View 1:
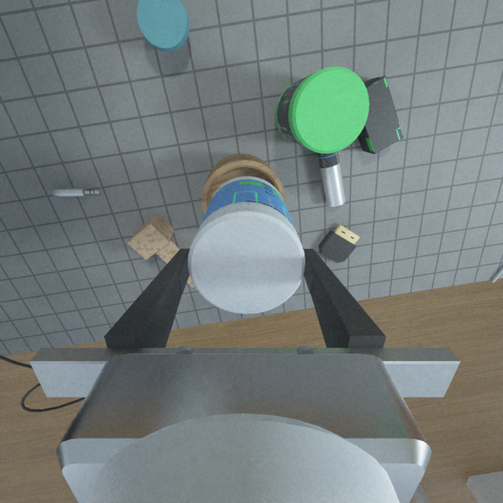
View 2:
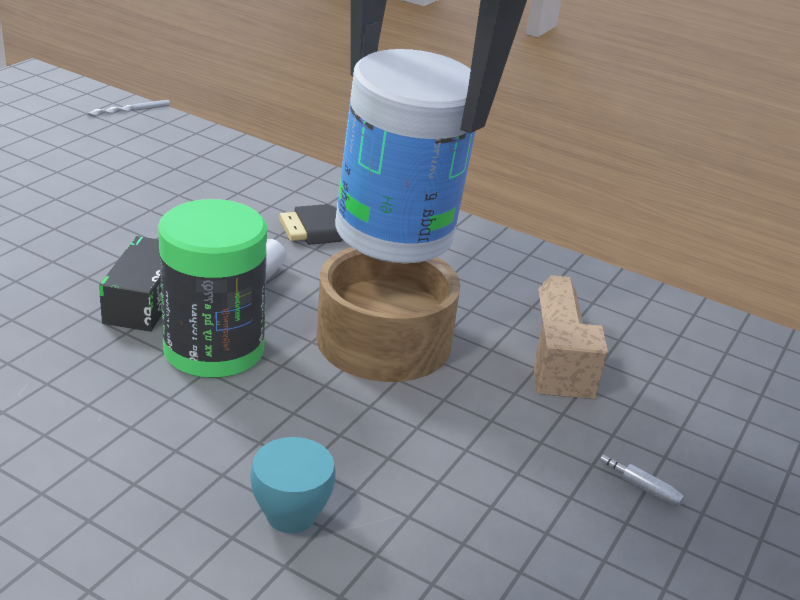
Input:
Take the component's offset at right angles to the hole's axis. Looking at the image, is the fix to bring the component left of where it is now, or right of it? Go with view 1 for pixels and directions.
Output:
The fix is to bring it left.
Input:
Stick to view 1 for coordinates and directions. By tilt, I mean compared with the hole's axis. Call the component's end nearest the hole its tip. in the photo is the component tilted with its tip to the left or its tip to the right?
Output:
right
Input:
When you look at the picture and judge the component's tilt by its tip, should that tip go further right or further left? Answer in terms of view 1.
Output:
The tip should go further left.
